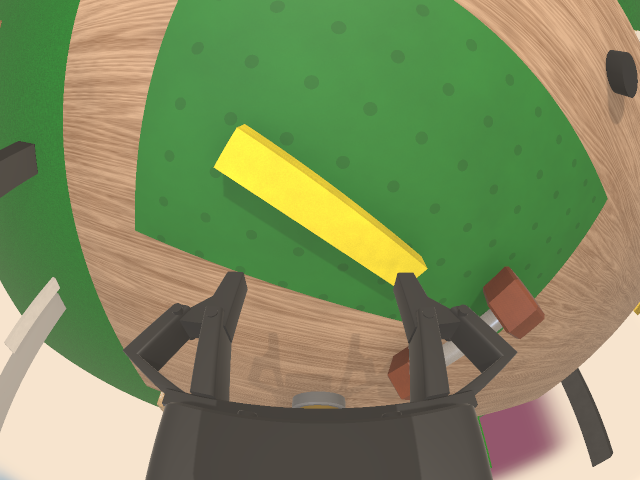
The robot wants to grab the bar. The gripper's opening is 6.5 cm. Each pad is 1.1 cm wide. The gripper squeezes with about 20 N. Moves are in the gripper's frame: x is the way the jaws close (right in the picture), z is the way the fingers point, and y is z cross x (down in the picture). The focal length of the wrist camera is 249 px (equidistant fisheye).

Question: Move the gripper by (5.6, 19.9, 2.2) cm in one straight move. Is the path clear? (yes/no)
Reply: no

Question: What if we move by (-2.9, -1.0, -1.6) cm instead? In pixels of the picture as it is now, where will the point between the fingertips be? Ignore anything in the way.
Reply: (239, 292)

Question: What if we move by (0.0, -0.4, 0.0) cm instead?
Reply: (321, 275)

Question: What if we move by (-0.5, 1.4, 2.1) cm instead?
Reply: (311, 274)

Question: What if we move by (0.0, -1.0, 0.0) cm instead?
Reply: (320, 265)
